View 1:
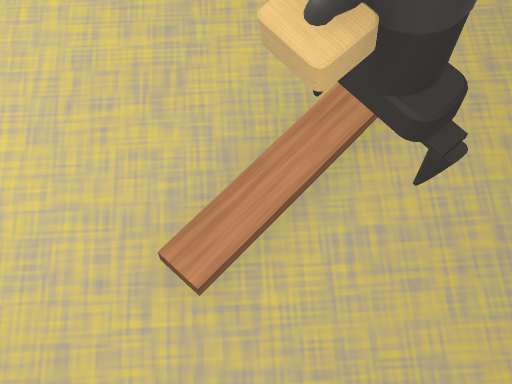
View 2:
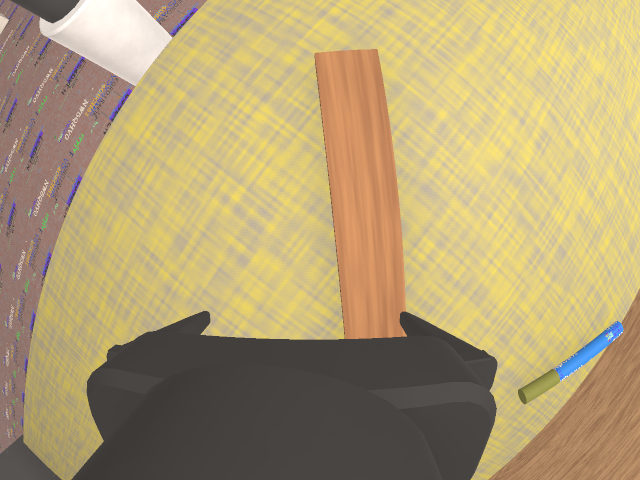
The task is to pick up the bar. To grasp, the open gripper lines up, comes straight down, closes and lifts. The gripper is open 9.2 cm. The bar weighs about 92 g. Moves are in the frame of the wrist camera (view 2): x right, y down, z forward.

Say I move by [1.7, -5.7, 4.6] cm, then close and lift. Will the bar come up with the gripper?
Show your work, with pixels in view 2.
Open fingertips: [260, 209] and [408, 208]
Their height above the table: 0.9 cm
Way in: clear.
The fingers overlap it by 0.7 cm from their tips.
Width at the pads: 4.1 cm
Once gripped, the pads press on it about 10° from head-on.
Weight: about 92 g
Center of mass: [367, 236], 1.8 cm horizontally from the middle of where it's gripped
The pads can hold that.
Answer: Yes.

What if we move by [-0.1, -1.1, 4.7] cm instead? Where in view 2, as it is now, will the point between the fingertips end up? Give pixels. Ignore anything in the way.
[304, 282]

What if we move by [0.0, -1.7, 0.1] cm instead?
[302, 283]

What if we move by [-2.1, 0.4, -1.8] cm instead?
[250, 338]

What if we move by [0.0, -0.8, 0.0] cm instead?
[302, 304]
